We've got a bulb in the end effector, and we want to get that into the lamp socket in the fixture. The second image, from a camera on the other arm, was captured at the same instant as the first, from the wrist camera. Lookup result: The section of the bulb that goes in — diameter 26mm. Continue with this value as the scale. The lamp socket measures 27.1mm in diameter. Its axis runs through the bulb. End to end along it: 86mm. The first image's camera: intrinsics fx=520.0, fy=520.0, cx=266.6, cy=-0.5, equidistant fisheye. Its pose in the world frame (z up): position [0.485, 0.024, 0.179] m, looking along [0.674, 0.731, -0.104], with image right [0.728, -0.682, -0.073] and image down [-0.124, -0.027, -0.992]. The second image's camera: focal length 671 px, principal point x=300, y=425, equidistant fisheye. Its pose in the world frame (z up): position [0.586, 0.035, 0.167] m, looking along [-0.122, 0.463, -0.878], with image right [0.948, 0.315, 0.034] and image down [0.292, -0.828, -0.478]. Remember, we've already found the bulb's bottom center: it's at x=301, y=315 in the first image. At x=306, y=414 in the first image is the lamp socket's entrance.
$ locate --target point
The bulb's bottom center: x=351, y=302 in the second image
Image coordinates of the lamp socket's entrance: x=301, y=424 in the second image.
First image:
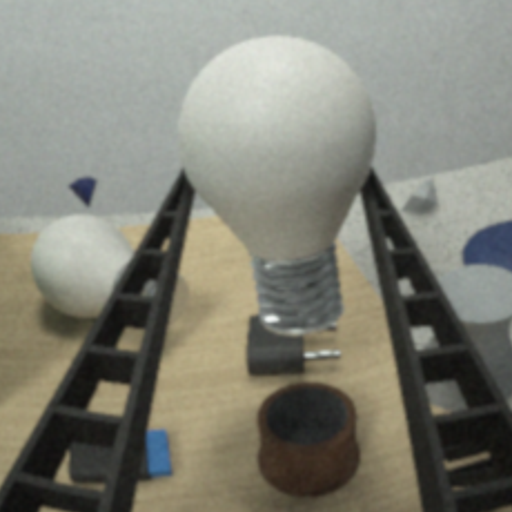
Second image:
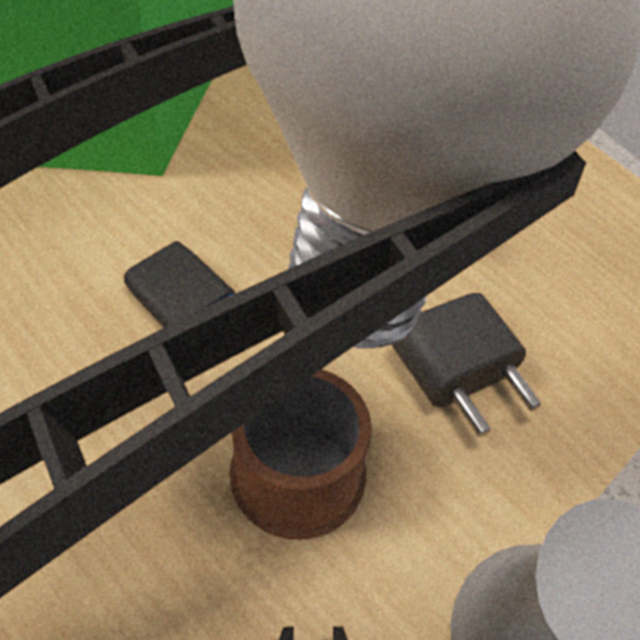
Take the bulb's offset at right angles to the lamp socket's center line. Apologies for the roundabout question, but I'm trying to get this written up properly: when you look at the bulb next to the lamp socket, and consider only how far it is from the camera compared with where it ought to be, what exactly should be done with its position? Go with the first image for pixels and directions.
Move it closer to the camera
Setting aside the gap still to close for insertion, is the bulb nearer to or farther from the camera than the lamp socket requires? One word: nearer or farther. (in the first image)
farther
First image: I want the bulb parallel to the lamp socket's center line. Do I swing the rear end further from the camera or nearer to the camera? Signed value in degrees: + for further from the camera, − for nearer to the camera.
-10
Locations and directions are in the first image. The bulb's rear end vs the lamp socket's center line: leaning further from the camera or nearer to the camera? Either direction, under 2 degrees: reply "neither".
further
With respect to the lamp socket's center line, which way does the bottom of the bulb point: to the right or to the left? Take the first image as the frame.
right
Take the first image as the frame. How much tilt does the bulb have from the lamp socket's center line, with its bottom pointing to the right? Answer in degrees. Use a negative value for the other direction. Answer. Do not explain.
4
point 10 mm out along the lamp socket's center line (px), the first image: x=305, y=397
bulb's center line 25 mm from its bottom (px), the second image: x=383, y=192
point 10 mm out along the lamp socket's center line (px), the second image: x=303, y=402
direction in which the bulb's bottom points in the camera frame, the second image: [-0.16, 0.59, 0.80]
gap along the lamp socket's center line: 41 mm
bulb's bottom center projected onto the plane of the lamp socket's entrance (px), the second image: x=334, y=410
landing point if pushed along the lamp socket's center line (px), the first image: x=306, y=396
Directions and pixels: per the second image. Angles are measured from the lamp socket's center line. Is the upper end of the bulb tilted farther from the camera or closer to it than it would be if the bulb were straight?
farther
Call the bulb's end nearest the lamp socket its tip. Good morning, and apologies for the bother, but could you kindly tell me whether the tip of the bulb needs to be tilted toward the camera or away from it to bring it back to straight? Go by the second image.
Away
